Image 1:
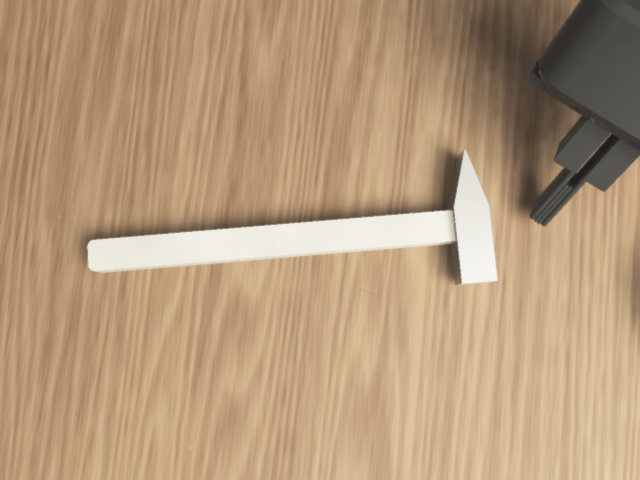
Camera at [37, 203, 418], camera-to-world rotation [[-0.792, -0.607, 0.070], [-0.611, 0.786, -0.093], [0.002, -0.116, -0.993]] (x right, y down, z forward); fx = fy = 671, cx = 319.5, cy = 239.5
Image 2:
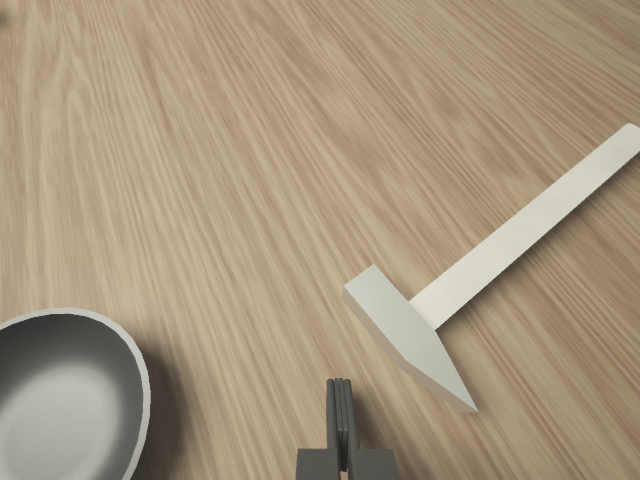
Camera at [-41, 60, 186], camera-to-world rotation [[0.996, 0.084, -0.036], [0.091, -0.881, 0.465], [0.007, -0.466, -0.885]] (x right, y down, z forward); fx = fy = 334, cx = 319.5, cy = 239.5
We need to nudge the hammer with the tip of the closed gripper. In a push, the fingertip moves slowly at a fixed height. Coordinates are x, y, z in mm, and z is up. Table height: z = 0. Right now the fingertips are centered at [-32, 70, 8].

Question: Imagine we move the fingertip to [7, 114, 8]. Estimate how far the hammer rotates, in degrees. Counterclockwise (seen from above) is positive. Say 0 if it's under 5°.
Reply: 0
